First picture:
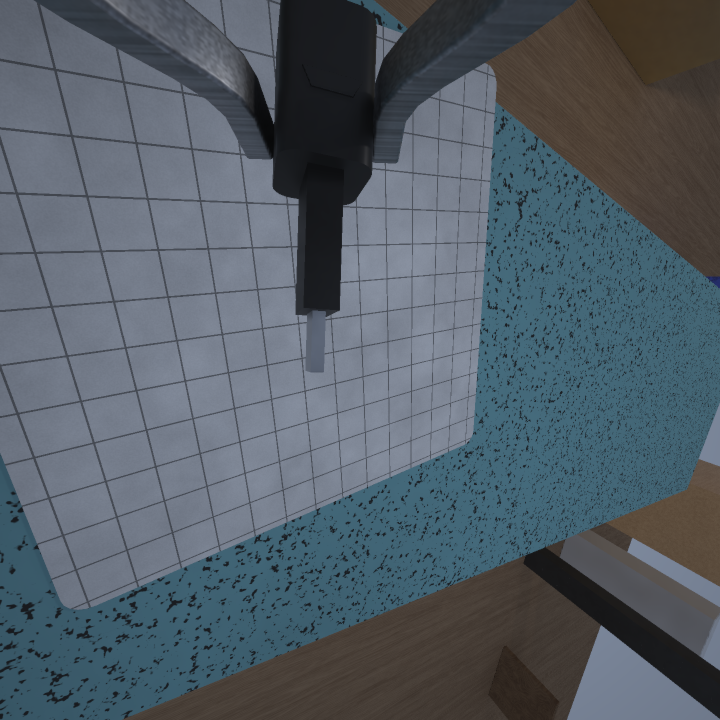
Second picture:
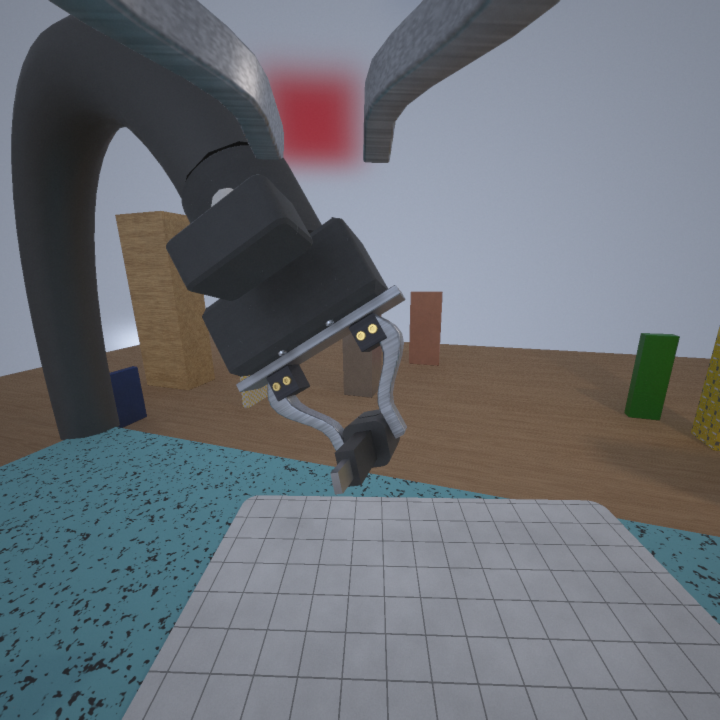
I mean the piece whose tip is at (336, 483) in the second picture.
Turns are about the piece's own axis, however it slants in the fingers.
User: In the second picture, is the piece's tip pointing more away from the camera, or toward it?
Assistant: Toward
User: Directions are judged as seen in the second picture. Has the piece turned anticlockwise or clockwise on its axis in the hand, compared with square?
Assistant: Clockwise
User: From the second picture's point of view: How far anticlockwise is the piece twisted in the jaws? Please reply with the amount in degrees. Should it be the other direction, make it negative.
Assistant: -17
